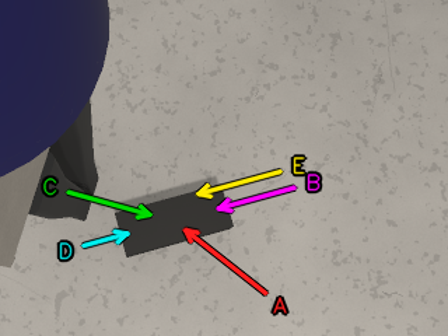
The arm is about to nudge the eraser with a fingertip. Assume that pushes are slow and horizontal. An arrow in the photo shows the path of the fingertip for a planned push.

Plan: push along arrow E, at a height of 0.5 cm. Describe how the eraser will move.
It slides, and turns counterclockwise by about 15° (seen from above).
